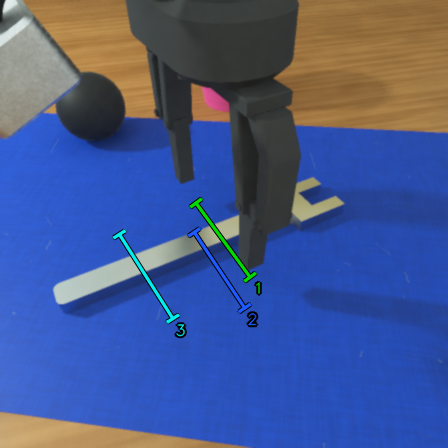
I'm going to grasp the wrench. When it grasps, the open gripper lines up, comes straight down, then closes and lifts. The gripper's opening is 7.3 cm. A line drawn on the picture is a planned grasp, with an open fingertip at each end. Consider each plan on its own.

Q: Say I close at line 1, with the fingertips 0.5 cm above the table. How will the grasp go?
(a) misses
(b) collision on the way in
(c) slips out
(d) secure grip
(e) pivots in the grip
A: d

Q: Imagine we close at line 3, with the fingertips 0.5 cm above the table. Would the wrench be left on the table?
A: No

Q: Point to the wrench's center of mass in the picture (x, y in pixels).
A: (221, 236)
